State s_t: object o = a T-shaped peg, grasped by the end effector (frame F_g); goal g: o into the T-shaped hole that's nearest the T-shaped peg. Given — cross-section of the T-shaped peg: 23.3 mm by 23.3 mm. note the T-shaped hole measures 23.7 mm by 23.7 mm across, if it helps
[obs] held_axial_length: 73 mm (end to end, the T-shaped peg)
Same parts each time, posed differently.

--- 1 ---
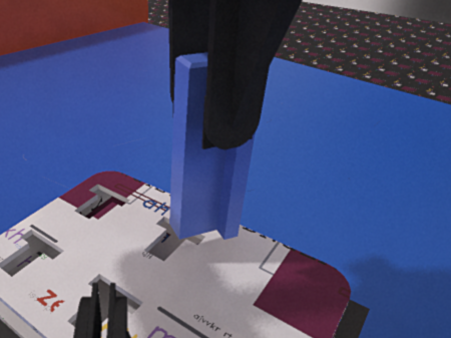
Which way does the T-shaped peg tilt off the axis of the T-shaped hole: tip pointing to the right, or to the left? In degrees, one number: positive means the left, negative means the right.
1
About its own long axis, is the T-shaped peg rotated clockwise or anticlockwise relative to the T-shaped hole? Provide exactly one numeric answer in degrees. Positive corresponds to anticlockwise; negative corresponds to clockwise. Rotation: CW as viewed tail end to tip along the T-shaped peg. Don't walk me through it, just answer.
-32
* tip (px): (199, 227)
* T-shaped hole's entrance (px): (169, 240)
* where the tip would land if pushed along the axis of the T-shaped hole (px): (198, 247)
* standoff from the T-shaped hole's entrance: 12 mm

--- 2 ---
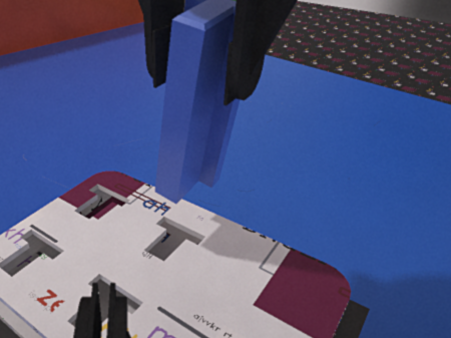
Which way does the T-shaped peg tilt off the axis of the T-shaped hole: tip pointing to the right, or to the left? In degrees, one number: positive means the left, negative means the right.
6
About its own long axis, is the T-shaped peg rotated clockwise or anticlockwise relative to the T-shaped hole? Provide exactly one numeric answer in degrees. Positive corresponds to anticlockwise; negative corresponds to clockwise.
2
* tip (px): (180, 184)
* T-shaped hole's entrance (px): (169, 240)
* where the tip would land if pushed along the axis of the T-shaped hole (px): (179, 235)
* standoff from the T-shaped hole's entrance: 29 mm

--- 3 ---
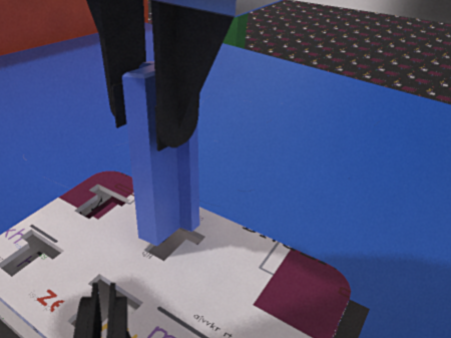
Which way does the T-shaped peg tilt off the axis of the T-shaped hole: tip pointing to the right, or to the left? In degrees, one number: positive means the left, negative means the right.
-3
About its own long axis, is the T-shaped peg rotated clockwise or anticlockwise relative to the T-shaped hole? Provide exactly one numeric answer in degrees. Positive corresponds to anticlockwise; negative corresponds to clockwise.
0
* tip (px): (164, 231)
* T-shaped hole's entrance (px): (169, 240)
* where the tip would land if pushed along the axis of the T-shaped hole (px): (164, 237)
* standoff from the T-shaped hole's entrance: 4 mm

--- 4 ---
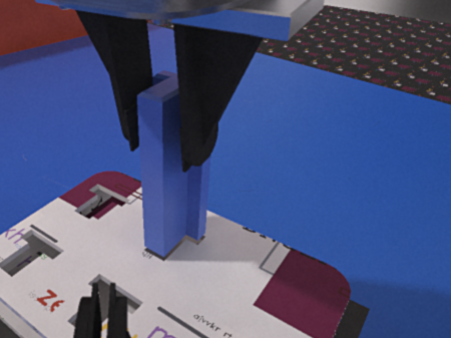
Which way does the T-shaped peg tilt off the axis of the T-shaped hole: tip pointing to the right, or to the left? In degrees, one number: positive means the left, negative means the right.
0
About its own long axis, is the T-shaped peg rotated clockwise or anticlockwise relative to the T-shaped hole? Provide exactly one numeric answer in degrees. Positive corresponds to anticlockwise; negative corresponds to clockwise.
0
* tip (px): (169, 238)
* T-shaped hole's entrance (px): (169, 240)
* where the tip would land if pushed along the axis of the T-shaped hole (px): (169, 240)
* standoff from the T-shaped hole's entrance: 1 mm
